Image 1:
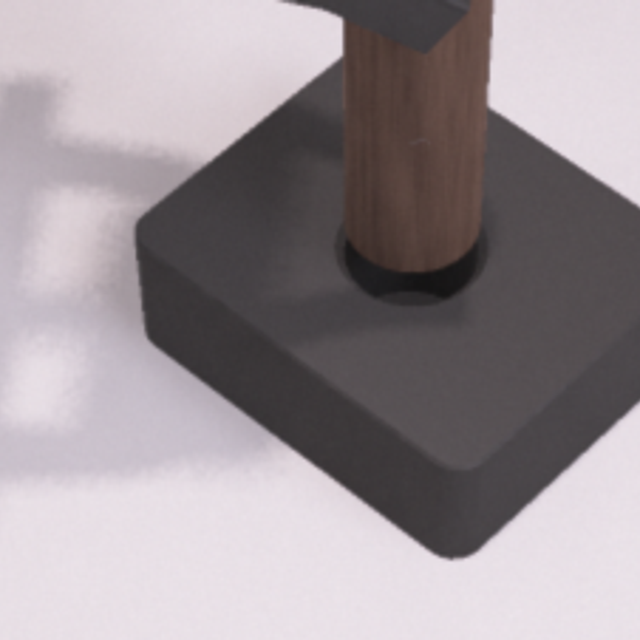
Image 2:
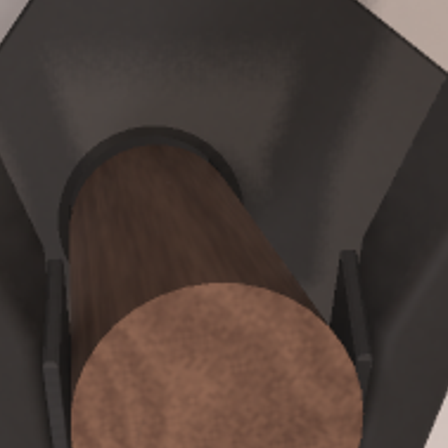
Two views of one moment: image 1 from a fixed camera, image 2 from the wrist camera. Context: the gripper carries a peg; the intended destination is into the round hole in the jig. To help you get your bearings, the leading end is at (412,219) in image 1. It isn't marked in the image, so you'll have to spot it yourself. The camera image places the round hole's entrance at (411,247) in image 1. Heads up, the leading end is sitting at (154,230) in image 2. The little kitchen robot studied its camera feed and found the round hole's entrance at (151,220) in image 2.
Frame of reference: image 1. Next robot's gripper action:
It's lined up and straight, so push it straight in.
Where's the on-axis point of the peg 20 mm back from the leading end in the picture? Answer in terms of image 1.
(414,153)
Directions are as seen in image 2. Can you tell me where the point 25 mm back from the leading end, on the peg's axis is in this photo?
(164,262)
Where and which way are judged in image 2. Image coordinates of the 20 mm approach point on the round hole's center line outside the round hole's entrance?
(158,244)
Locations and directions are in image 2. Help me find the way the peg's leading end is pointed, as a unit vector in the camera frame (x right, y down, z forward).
[0.02, -0.35, 0.94]
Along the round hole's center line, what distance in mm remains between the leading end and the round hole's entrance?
9 mm
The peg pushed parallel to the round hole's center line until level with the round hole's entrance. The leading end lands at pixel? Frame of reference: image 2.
(151,220)
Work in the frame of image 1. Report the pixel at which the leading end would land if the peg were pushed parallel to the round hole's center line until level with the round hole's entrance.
(411,247)
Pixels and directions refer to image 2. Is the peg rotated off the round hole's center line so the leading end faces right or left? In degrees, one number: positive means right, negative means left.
0
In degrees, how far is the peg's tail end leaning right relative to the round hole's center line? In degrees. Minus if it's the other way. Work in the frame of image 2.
0
